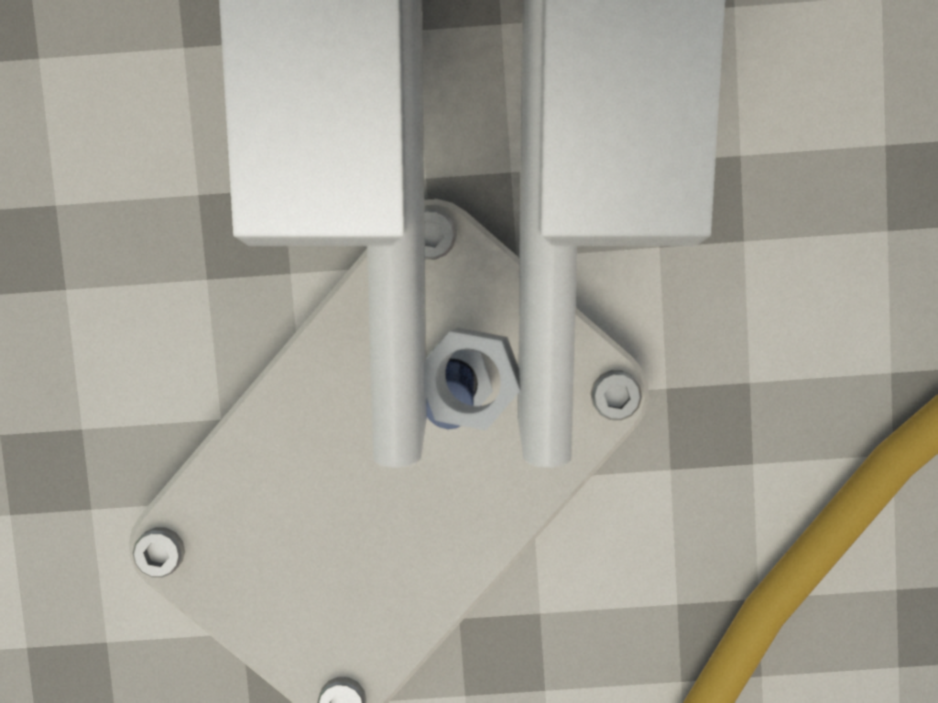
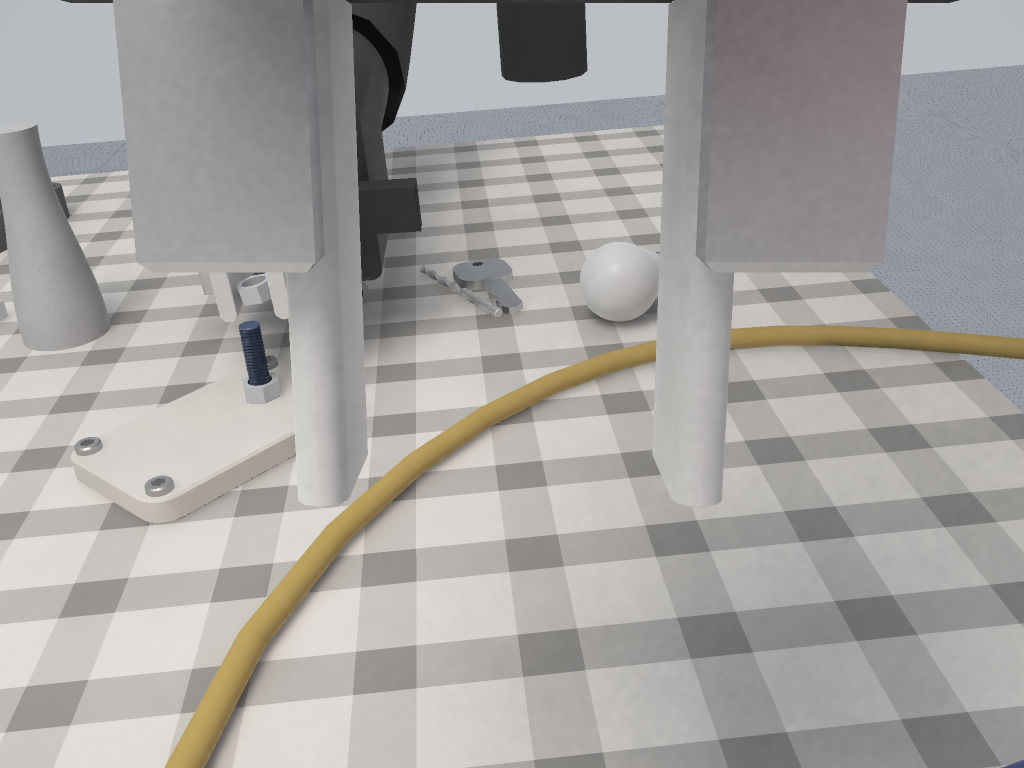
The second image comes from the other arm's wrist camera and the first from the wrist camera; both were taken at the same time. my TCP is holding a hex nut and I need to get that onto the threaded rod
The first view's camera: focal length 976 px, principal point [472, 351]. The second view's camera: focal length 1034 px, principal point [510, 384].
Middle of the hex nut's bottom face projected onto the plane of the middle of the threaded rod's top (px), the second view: [263, 317]
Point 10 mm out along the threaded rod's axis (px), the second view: [242, 291]
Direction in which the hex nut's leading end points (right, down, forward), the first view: [0.17, -0.11, 0.98]
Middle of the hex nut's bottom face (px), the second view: [259, 298]
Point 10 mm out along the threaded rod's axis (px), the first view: [445, 420]
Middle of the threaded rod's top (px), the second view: [248, 324]

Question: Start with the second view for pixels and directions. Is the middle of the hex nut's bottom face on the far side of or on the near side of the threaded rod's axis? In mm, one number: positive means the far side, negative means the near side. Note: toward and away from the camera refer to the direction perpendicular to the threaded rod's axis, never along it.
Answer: +3

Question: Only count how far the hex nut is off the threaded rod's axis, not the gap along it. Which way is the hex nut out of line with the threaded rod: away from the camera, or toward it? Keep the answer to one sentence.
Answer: It is out of line away from the camera.
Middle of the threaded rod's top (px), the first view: [448, 405]
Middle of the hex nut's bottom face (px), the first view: [475, 374]

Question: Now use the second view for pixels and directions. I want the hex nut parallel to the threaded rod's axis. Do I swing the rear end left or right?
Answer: Right

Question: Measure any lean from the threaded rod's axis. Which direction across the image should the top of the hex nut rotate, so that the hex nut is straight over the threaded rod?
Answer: Right

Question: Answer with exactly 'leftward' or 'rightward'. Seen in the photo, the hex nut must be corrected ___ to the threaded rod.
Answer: leftward

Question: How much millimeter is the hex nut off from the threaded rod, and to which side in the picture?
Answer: 4 mm to the right
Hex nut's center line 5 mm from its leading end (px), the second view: [253, 281]
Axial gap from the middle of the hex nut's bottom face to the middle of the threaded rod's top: 6 mm
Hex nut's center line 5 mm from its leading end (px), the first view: [468, 381]
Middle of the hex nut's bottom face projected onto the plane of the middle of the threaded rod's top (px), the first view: [476, 367]
